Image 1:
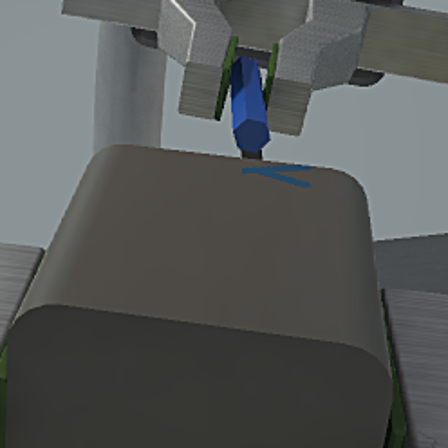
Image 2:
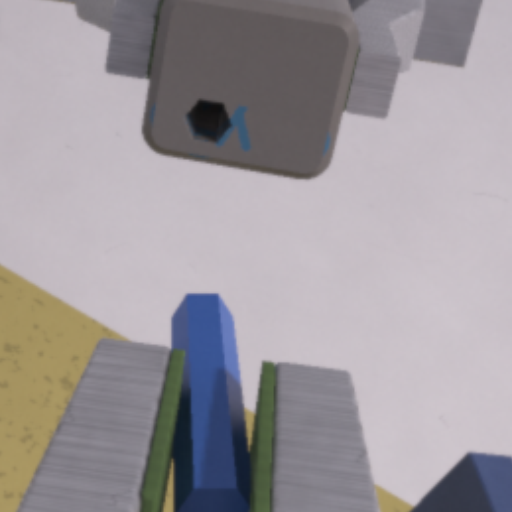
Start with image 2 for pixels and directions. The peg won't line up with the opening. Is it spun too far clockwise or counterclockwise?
It's spun 9.6° too far counterclockwise.
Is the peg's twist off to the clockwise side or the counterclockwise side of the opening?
counterclockwise
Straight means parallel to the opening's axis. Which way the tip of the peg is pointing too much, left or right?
It points too much to the left.
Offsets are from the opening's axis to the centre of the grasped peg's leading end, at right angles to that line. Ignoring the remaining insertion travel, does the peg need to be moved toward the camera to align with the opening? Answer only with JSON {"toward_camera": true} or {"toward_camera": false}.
{"toward_camera": true}
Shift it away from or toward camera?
Toward
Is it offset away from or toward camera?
Away
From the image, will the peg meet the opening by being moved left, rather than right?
Yes
